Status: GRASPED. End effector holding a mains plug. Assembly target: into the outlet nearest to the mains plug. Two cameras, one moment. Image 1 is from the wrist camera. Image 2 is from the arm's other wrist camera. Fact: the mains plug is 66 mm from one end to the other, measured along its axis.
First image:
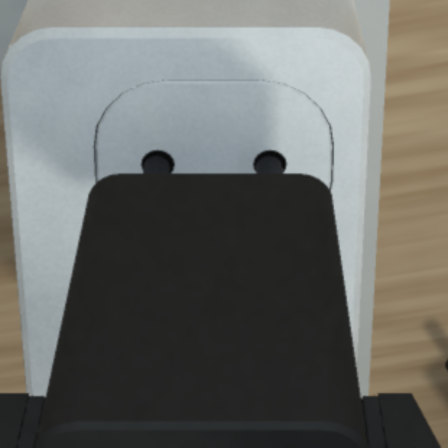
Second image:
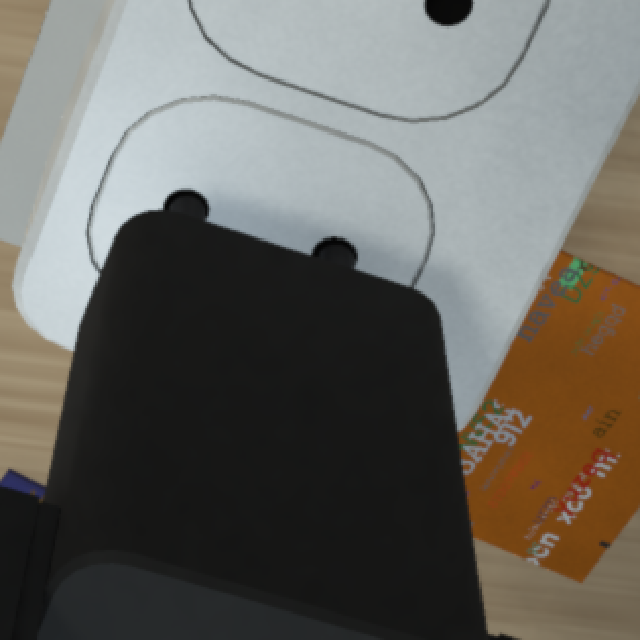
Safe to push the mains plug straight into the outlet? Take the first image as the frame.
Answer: Yes. It's lined up and straight, so guide it straight in.
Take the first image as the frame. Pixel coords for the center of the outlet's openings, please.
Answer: (213, 164)
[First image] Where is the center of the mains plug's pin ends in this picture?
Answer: (212, 165)
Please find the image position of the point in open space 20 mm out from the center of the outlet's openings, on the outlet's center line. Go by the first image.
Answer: (211, 240)
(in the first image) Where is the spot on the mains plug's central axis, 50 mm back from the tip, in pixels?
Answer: (205, 394)
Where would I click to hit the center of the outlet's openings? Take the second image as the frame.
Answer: (260, 233)
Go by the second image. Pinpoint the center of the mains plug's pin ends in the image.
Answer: (262, 233)
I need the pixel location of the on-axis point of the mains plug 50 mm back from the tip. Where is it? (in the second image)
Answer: (252, 555)
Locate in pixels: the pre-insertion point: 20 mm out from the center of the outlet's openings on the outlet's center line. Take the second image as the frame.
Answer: (257, 339)
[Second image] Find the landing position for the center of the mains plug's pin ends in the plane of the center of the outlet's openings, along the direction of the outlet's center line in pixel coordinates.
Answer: (262, 232)
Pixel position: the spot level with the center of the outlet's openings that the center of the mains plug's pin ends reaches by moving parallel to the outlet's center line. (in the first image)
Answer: (212, 165)
